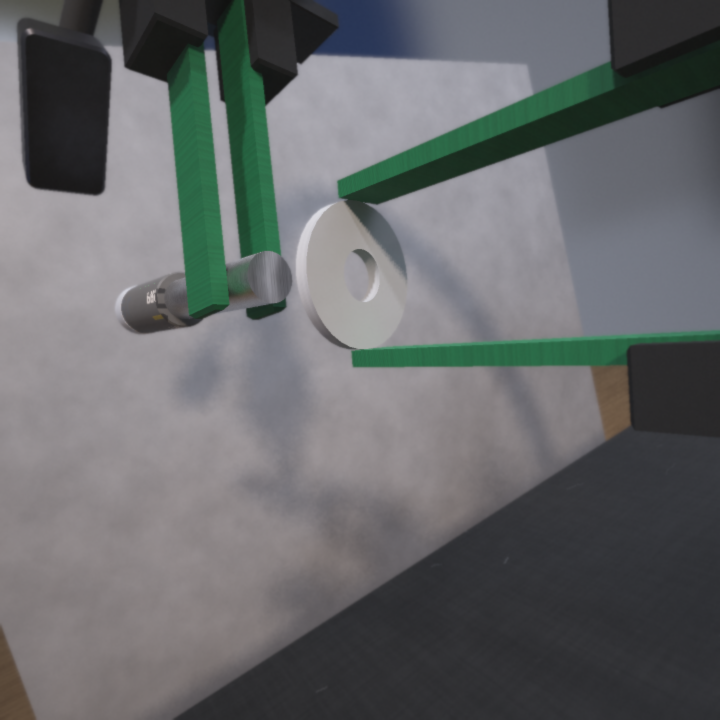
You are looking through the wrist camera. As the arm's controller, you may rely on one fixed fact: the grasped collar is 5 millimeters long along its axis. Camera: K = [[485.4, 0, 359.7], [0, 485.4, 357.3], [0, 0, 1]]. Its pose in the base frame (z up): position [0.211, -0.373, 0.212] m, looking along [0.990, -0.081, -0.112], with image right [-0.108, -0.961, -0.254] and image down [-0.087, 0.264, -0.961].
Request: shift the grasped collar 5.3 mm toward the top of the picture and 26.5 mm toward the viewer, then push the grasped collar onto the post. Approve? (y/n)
No. Tilt the grasped collar's tail end 3.7° toward the viewer, pivoting on its leading end. Then make that move, and push it straight on.

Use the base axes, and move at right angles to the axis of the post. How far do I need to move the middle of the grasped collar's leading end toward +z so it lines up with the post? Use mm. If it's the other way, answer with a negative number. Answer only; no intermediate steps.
+4.7

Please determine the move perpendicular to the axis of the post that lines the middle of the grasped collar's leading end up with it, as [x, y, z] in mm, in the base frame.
[-16.3, 21.0, 4.7]

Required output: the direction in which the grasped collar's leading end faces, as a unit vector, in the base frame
[0.75, 0.65, 0.10]

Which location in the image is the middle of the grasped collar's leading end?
[351, 277]

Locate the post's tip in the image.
[270, 277]

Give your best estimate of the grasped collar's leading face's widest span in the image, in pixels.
146

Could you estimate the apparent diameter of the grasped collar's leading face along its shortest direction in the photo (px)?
99

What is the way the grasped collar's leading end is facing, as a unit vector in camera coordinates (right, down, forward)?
[-0.73, 0.01, 0.68]

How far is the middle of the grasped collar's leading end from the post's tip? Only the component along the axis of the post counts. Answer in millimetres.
3.6 mm

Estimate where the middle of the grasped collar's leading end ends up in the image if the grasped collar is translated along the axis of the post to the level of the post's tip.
[343, 279]

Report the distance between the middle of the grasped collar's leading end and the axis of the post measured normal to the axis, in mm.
27.0
